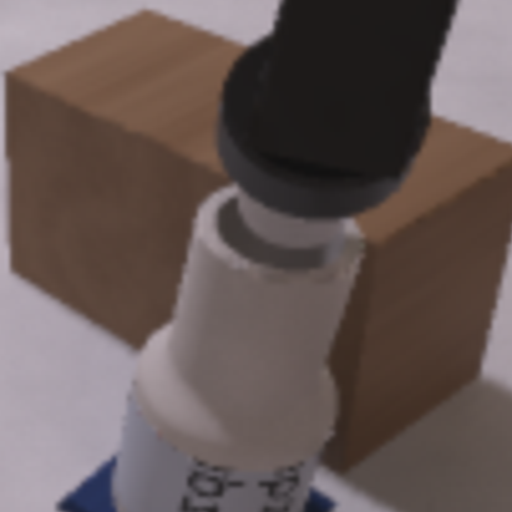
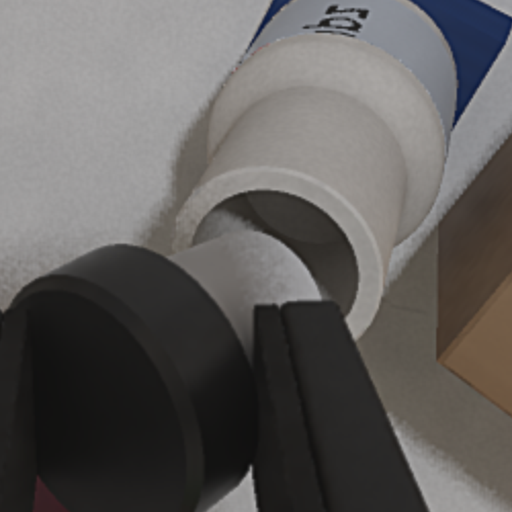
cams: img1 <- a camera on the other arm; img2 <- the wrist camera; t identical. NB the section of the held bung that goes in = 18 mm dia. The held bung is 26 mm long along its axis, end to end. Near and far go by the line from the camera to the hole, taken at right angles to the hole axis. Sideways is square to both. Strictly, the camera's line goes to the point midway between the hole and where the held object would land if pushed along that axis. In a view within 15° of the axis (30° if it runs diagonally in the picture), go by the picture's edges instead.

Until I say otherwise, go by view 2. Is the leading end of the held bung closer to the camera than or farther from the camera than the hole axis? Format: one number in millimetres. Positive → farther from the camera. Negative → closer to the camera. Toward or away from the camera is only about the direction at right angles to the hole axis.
0.8
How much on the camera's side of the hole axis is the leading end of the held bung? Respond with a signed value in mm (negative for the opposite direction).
-0.8
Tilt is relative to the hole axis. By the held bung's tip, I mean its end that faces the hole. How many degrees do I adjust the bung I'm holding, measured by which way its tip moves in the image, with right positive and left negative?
-23°
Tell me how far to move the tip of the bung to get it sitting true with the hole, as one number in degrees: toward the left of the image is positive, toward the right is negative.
23°
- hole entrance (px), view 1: (279, 229)
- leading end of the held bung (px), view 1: (294, 199)
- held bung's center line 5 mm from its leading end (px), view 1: (300, 182)
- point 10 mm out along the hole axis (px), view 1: (295, 174)
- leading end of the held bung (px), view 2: (262, 302)
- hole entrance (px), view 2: (272, 269)
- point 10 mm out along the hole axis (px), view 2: (253, 315)
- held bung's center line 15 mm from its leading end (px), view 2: (168, 361)
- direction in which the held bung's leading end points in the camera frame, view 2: [0.66, -0.19, 0.72]
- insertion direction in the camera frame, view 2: [0.29, -0.26, 0.92]
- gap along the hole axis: 5.7 mm
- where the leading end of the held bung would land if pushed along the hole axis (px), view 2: (272, 276)
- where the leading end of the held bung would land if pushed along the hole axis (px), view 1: (286, 230)
